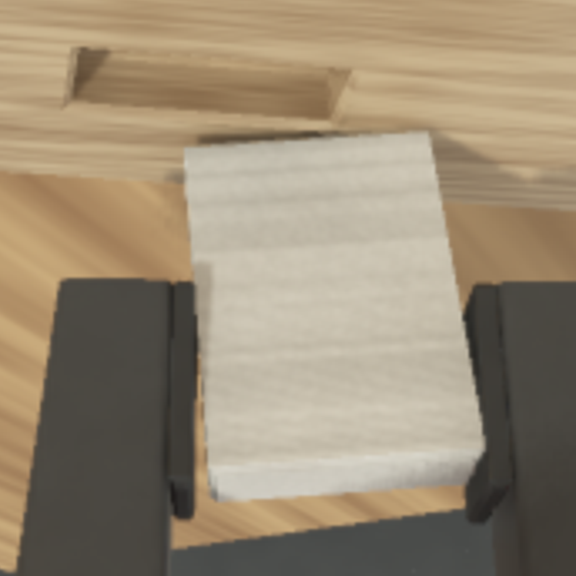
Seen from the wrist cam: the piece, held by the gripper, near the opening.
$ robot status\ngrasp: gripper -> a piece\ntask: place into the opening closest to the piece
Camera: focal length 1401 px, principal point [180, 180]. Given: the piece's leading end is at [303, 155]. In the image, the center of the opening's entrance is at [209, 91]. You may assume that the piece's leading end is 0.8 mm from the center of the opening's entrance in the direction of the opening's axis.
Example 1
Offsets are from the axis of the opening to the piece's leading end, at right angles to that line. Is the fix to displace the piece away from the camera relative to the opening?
No

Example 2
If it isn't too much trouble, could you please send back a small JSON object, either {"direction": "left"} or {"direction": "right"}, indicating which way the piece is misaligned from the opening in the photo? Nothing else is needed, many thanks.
{"direction": "right"}

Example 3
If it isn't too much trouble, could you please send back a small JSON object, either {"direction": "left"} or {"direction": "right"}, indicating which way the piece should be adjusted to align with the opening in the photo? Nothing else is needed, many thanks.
{"direction": "left"}

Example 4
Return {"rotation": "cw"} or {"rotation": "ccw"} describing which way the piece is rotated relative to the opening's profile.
{"rotation": "ccw"}

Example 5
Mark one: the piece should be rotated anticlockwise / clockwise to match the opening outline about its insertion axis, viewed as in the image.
clockwise

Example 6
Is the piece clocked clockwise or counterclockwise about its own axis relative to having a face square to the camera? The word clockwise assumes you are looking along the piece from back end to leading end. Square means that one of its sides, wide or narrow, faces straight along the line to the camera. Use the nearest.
Clockwise

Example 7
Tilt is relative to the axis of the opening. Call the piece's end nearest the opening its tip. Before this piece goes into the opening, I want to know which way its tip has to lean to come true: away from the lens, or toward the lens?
Toward the lens

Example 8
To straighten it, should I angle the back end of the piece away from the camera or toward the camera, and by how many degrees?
Away from the camera, 2 degrees

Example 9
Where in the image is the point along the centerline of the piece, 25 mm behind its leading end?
[339, 436]

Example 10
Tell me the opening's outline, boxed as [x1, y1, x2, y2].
[70, 51, 354, 128]

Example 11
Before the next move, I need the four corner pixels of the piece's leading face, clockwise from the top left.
[191, 145], [419, 129], [411, 165], [192, 180]

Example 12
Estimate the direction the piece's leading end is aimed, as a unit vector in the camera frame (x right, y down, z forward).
[-0.06, -0.86, 0.51]

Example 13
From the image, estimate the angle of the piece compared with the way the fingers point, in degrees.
5°

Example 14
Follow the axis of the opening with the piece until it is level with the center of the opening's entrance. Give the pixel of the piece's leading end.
[303, 147]

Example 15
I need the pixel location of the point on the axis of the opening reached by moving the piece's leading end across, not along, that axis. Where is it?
[209, 100]

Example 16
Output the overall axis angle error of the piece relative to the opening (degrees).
4°
